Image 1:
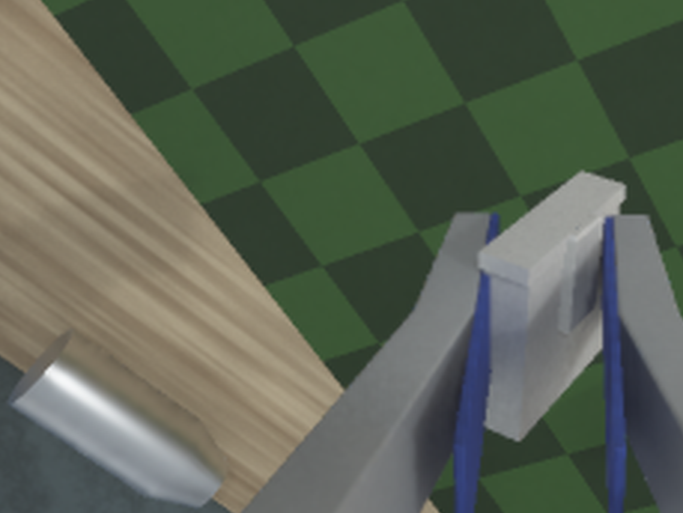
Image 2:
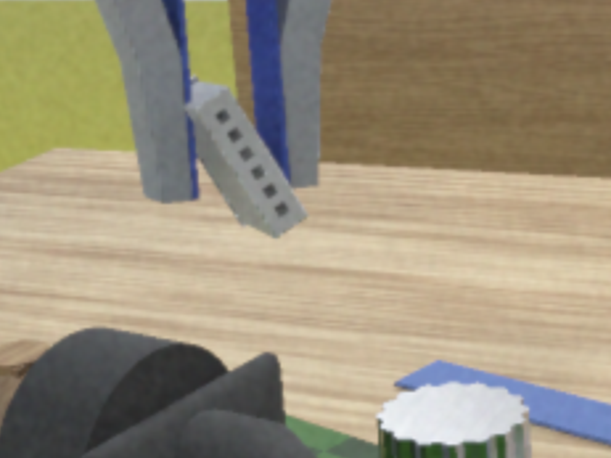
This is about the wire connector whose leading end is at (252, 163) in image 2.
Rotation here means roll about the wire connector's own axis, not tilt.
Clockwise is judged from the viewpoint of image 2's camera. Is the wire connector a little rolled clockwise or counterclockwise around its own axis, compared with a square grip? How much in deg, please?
counterclockwise, 28 degrees
